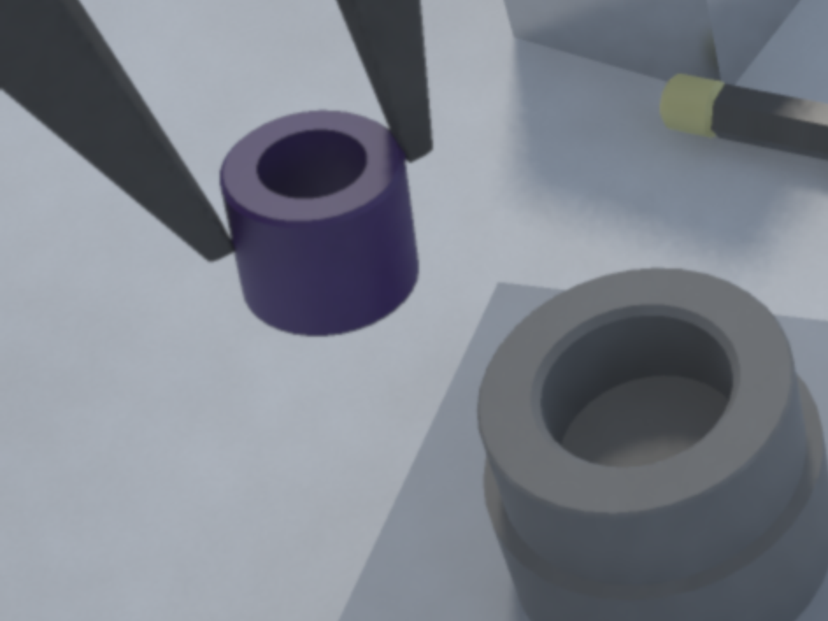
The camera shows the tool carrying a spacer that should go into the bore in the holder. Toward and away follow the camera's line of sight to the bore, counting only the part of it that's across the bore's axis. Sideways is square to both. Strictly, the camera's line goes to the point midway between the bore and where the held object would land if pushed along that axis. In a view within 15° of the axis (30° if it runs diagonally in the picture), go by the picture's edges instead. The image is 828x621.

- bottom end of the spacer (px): (331, 275)
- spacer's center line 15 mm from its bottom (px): (314, 174)
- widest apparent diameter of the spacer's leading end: 179 px
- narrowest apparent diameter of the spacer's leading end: 116 px
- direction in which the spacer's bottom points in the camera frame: [-0.06, 0.77, 0.64]
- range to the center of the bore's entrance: 23.4 cm
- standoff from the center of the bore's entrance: 13.5 mm
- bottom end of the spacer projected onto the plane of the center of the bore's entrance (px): (362, 352)
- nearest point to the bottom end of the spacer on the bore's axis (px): (615, 304)
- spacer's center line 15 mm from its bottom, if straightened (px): (294, 181)
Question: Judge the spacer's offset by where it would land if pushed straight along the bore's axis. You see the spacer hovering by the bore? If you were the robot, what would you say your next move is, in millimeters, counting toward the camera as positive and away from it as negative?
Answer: +18.2 mm
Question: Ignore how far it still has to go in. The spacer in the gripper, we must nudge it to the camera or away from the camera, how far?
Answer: To the camera, 18.2 mm.
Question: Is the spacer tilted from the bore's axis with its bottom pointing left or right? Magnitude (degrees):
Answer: left, 8°
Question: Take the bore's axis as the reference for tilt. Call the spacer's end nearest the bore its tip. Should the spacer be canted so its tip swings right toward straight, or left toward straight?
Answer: Right
